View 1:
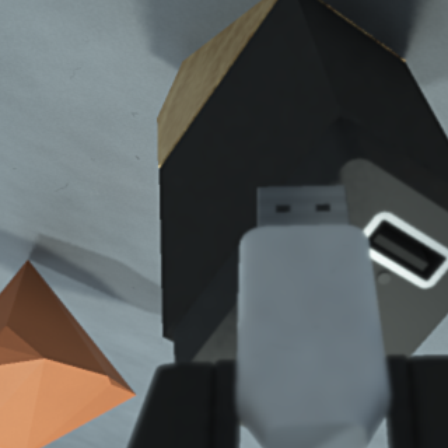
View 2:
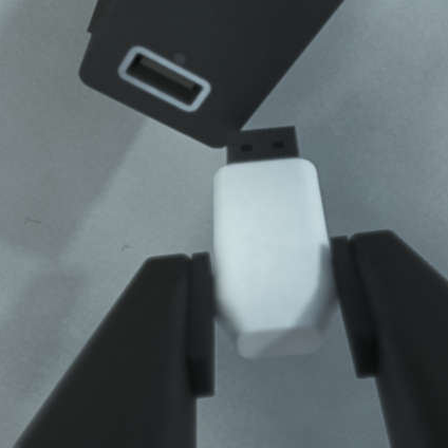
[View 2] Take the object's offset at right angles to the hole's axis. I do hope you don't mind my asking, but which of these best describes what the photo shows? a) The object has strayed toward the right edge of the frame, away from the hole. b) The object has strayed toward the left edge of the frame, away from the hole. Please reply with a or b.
a
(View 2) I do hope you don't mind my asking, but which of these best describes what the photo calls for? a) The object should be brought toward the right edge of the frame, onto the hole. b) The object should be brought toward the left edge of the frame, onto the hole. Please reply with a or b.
b
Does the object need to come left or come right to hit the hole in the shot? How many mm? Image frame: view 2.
Left, 18 mm
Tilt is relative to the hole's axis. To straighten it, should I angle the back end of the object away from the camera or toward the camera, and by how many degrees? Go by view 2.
Away from the camera, 6 degrees
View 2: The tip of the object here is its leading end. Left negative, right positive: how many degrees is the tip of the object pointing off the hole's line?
-4°
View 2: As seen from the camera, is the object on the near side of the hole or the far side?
far
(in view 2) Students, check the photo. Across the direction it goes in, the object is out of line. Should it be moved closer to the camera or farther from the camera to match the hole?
Closer
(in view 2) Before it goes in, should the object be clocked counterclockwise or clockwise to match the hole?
clockwise
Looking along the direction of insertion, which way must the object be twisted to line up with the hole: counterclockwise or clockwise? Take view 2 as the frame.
clockwise
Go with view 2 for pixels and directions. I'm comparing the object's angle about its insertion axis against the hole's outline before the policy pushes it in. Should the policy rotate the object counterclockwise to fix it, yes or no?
No.
